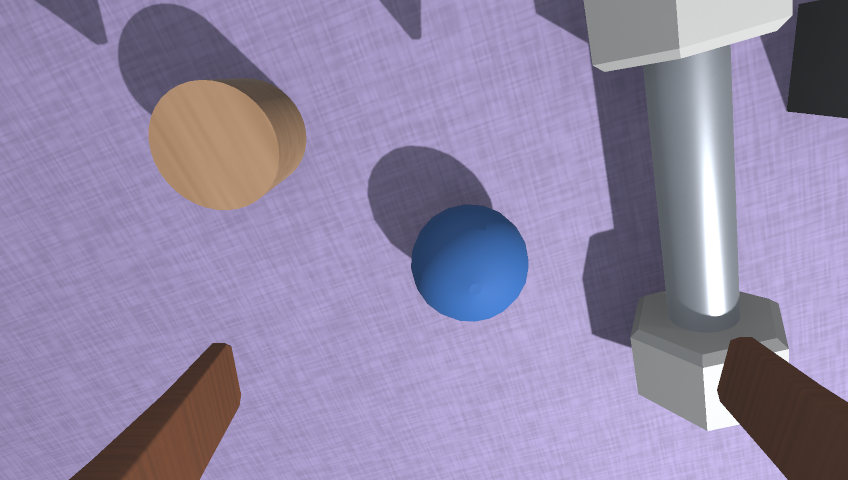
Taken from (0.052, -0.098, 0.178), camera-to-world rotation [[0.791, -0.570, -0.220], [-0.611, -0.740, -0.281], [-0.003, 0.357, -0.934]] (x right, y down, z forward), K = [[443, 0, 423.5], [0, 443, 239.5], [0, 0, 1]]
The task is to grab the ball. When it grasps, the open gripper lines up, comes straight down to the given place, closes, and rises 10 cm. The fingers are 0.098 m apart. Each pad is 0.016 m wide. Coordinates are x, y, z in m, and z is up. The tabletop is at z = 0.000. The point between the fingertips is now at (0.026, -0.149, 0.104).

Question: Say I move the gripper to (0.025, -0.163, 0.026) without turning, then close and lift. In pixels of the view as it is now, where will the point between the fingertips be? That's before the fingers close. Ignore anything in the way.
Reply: (474, 266)

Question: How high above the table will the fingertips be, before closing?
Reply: 0.026 m

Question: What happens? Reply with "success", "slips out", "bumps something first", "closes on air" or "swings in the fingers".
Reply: success

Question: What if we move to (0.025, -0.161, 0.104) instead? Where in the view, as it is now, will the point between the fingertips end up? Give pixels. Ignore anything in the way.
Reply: (507, 408)

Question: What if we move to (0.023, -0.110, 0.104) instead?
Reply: (337, 236)

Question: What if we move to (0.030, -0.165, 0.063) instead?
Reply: (505, 312)

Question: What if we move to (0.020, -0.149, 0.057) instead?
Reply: (443, 283)

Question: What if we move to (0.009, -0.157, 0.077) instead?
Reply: (434, 359)

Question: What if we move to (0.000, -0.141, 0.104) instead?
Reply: (355, 408)

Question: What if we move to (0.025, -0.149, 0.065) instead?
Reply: (458, 286)

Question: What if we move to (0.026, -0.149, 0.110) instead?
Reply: (482, 389)
